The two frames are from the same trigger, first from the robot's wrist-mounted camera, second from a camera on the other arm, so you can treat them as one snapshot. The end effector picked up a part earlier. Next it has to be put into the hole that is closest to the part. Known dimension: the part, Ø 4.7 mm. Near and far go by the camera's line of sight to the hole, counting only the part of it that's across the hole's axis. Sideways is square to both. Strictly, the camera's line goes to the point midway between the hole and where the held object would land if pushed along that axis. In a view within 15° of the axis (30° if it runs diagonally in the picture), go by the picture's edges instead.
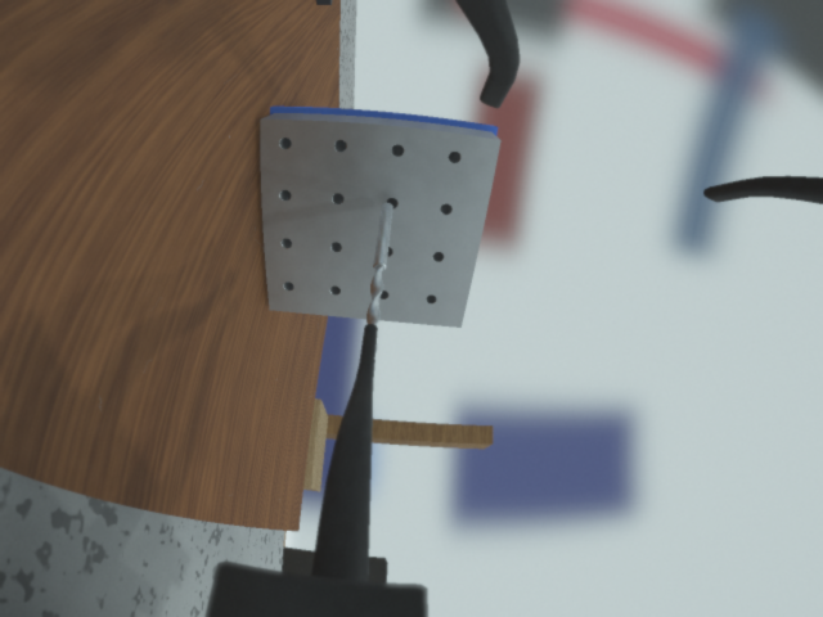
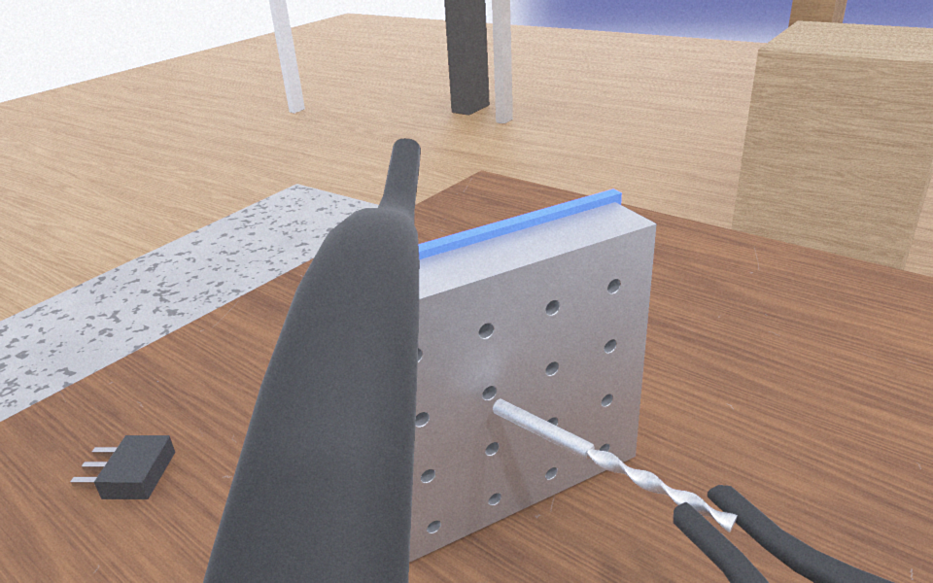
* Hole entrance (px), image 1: (392, 203)
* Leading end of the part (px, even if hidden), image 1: (387, 206)
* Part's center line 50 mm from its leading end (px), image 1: (374, 309)
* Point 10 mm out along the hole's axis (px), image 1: (391, 212)
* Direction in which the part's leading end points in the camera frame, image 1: [0.05, -0.83, 0.56]
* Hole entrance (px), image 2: (489, 393)
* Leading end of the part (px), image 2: (496, 405)
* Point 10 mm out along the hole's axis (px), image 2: (506, 411)
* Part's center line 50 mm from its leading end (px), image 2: (649, 481)
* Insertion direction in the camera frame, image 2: [-0.47, -0.43, 0.77]
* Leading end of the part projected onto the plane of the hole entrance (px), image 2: (489, 397)
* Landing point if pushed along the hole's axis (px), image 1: (388, 202)
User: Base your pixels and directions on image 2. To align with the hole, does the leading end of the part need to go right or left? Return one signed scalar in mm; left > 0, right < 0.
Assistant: -0.9
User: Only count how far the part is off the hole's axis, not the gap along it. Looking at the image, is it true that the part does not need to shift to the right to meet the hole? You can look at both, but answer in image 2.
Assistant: No
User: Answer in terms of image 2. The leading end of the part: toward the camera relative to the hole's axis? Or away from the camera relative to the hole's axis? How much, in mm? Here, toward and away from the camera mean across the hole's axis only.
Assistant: Away, 1.4 mm
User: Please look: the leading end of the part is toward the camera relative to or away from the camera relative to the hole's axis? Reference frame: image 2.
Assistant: Away
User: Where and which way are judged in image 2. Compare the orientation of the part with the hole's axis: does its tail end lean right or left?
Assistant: Right
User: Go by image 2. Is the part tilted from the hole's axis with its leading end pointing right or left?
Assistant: Left
